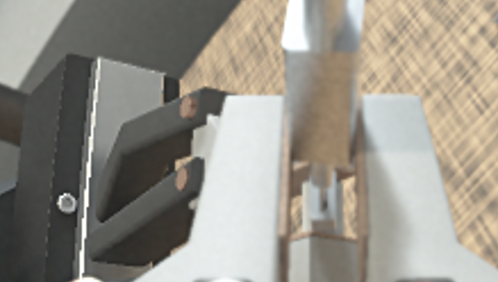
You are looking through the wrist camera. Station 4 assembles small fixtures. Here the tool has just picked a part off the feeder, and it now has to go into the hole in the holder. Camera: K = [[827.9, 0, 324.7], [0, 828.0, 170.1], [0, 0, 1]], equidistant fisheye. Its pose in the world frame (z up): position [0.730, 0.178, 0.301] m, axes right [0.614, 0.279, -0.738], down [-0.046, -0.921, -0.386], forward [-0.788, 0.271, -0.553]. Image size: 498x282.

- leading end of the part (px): (322, 200)
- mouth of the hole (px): (322, 194)
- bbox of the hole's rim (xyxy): [318, 179, 327, 210]
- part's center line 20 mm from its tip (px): (323, 119)
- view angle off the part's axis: 33°
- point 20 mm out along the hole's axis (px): (322, 155)
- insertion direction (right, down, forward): [0.00, 0.28, 0.96]
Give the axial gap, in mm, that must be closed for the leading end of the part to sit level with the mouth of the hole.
Unclear when looking along the axis: roughly 0 to 7 mm. A look from the side would settle it.
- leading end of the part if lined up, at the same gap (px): (322, 193)
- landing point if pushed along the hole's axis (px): (322, 202)
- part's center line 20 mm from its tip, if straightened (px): (322, 162)
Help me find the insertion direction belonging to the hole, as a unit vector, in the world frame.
[-0.77, 0.00, -0.64]
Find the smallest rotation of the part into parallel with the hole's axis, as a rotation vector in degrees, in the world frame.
[11, 5, -14]
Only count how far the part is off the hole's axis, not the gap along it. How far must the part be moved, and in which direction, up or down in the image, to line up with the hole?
1.1 mm up
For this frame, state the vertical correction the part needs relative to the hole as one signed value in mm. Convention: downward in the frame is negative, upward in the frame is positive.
+1.1 mm
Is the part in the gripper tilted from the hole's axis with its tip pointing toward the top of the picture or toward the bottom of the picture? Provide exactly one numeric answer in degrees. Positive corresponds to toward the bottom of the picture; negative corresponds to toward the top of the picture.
18
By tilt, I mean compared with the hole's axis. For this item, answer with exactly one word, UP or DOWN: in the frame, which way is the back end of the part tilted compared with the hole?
UP
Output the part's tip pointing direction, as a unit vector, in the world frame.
[-0.68, -0.31, -0.67]
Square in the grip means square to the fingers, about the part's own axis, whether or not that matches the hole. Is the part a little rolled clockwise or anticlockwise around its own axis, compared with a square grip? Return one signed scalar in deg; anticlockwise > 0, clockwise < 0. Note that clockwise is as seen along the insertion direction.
-6
